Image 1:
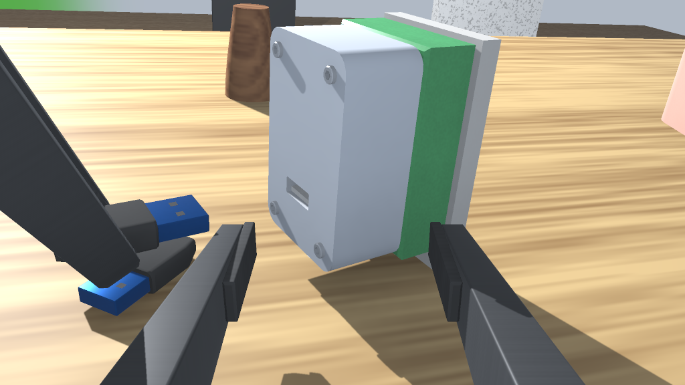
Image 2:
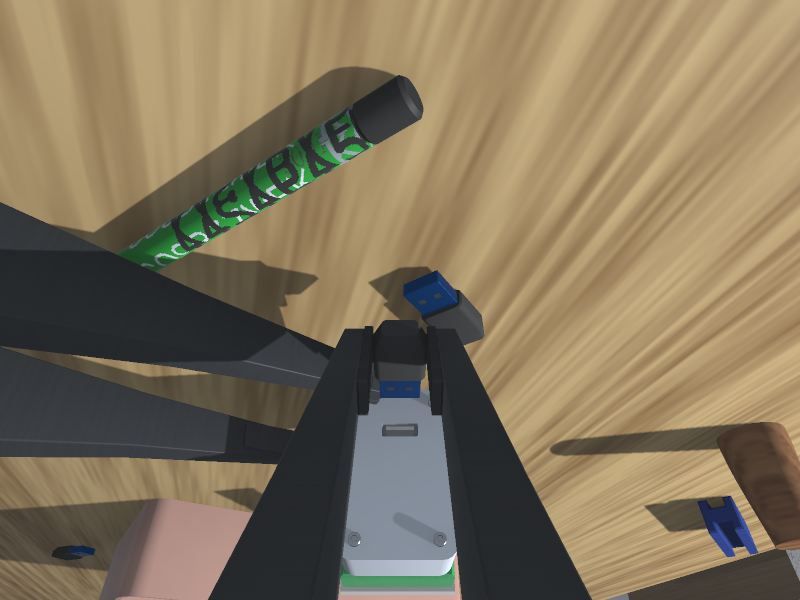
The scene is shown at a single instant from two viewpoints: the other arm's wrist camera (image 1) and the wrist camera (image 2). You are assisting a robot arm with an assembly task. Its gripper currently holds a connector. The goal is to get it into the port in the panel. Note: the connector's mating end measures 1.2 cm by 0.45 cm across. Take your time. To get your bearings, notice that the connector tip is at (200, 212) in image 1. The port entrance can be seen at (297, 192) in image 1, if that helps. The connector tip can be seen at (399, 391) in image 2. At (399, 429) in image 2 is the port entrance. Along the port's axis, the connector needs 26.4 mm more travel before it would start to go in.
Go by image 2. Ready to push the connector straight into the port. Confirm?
Yes. It's lined up and straight, so push it straight in.
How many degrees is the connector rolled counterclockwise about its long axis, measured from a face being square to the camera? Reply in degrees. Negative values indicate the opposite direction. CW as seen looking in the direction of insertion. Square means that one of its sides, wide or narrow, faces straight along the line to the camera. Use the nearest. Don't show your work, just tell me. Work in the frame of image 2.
0
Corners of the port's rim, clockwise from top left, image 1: (286, 175), (308, 194), (308, 210), (286, 191)
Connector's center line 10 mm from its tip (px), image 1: (158, 220)
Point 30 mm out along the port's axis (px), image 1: (186, 215)
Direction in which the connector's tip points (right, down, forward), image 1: [0.84, -0.18, 0.51]
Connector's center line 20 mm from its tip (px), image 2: (399, 355)
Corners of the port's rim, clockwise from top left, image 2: (382, 423), (417, 423), (418, 436), (381, 436)
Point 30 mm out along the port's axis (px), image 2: (399, 385)
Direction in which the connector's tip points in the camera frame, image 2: [0.00, 0.64, 0.77]
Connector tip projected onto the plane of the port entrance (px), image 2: (399, 430)
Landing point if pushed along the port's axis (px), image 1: (297, 192)
